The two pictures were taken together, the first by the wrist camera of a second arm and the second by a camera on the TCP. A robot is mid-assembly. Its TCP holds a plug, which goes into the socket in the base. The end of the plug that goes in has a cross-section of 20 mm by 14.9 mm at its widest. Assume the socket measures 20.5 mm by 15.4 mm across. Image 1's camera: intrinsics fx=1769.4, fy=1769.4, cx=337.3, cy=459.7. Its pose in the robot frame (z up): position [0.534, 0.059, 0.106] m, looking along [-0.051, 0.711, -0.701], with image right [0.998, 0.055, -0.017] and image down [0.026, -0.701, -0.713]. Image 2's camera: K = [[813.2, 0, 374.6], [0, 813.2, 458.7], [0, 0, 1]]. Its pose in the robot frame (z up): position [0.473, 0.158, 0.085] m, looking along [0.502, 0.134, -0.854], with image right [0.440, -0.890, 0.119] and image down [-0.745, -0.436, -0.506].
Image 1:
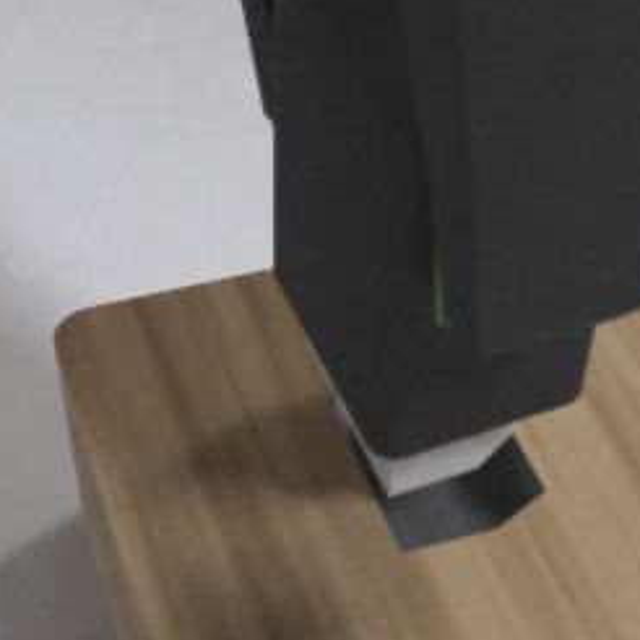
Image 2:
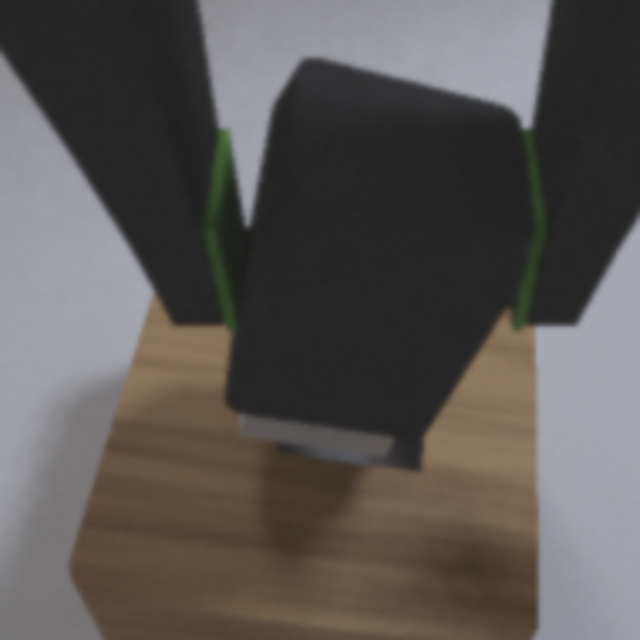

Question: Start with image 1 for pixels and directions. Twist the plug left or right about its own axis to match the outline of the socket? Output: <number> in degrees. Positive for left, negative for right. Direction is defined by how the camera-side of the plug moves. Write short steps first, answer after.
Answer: Across its tip, its midline runs from (346, 419) to (486, 374)
Matched to the socket, that would run from (343, 414) to (489, 379)
So it's rolled about 5° right
Answer: 5
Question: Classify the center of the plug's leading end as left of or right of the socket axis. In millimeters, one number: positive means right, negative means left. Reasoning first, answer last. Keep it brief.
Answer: Tip at (417, 396), socket at (442, 458)
Gap along the axis ≈ 2.9 mm
Pushed straight in, it lands at (416, 419)
Its miss has a component of 26.4 px left
Scale that way ≈ 10.41 px/mm
Offset = 26.4 / 10.41 = 2.5 mm
Answer: -2.5
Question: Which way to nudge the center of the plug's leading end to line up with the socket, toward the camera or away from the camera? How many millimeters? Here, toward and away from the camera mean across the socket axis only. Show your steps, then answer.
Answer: Image 1: tip at (417, 396), socket at (442, 458)
Image 2: tip at (315, 401), socket at (355, 416)
Let g be the gap along the axis, d the offset away from image 1's camera, and s the offset to the right in image 1
s ≈ -2.5 mm
In image 1 it looks 5.9 mm out along the axis: 0.71 g + 0.7 d + 0.01 s = 5.9
In image 2 it looks -5.9 mm across the axis (right is positive): -0.95 d + 0.32 s = -5.9
Solving: g = 3.1 mm, d = 5.4 mm
Answer: toward, 5.4 mm
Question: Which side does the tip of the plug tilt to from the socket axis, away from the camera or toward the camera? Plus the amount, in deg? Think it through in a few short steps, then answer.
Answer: Tip at (417, 396)
20 mm back along its center line: (431, 251)
If it were straight, that would be at (420, 229)
The difference has a component of 20.1 px toward the camera
At about 6.99 px/mm, that's 20.1 / 6.99 = 2.9 mm
Its back end leans asin(2.9 / 20) = 8° that way, so its tip points away from the camera
Answer: away, 8°
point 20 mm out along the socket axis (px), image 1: (447, 294)
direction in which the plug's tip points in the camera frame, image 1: [-0.03, 0.60, 0.80]
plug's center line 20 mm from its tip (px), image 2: (349, 312)
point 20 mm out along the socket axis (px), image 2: (371, 327)
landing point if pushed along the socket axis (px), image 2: (314, 413)
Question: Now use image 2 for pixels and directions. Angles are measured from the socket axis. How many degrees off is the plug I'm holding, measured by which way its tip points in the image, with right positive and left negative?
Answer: -9°
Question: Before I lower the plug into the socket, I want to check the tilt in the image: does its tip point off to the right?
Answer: No
